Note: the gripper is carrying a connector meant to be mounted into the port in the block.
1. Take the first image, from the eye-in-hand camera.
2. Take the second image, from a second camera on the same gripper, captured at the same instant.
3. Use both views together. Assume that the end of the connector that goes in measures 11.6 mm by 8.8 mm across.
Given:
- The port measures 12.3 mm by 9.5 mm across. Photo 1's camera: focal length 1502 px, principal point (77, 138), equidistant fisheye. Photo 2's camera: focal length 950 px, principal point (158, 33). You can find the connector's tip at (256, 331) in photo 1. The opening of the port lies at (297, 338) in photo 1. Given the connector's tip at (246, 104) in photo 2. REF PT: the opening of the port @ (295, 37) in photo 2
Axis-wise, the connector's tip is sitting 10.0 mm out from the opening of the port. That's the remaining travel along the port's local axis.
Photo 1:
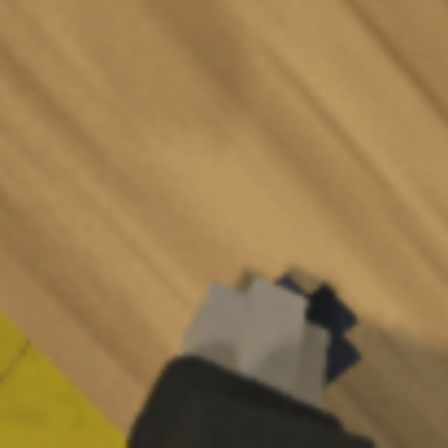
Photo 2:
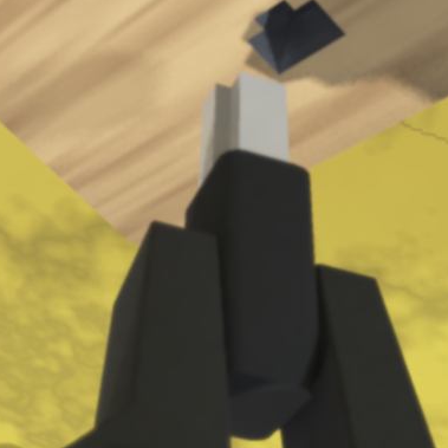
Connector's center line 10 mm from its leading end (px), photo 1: (243, 396)
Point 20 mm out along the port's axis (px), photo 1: (321, 435)
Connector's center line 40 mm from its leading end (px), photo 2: (245, 380)
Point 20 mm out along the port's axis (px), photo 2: (275, 124)
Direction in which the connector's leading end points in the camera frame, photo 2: [0.07, -0.68, 0.73]
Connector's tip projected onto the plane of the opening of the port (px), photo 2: (258, 63)
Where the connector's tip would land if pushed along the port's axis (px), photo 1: (248, 288)

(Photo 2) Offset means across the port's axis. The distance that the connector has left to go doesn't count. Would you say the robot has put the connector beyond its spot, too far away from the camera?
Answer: Yes

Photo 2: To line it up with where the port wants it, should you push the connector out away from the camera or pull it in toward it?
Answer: Pull in

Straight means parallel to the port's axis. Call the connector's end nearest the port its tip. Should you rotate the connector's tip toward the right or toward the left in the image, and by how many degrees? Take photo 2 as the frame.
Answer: Toward the right, 11.0°

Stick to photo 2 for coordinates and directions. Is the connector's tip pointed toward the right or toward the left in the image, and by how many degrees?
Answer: Toward the left, 11.0°

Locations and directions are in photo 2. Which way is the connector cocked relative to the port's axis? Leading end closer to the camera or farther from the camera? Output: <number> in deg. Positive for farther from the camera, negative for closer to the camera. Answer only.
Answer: -8.2

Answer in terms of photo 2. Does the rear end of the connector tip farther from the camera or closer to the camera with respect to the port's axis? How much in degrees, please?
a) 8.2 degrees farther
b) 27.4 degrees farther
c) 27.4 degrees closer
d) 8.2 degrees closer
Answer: a

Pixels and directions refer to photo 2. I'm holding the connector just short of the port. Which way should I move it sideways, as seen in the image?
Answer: Right.

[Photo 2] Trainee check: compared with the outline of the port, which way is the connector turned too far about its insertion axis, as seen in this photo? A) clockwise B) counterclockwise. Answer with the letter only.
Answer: B

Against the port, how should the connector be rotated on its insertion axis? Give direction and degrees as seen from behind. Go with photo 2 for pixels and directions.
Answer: Clockwise 25.6°

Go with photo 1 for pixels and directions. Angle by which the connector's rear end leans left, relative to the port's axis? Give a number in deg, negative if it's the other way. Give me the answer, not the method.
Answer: 11.9
